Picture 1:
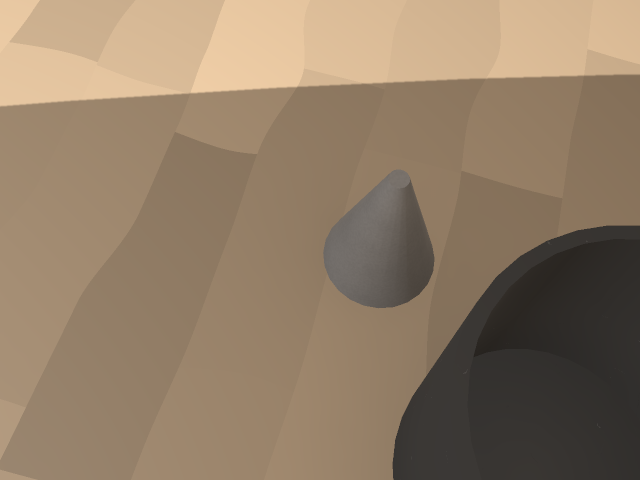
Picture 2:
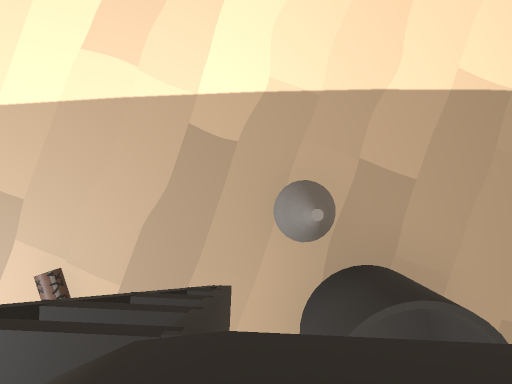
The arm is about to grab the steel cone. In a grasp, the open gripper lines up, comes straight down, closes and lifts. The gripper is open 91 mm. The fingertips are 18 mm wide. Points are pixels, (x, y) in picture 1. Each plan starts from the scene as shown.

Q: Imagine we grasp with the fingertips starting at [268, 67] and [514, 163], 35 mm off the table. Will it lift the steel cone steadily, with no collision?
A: No

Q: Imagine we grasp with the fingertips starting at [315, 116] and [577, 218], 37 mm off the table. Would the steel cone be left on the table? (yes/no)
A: yes

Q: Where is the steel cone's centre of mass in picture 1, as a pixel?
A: [383, 236]
